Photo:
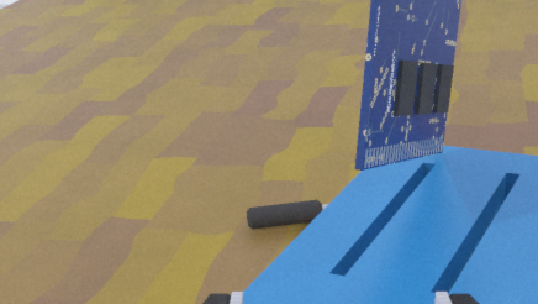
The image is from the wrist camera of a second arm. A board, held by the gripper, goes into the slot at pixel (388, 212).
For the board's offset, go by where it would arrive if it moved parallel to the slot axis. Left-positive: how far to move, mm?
4 mm
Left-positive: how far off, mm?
-4 mm
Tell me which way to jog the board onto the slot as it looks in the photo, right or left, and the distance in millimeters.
Left, 4 millimeters
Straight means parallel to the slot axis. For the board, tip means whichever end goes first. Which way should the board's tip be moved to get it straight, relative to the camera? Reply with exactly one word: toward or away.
away
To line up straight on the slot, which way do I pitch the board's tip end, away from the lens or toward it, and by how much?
Away from the lens, 17°
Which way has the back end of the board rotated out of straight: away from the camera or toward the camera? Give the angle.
Away from the camera, 17°
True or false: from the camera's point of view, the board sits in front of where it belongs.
False
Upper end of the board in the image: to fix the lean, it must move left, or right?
left
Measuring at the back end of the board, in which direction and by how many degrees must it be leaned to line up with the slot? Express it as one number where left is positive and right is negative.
+7°
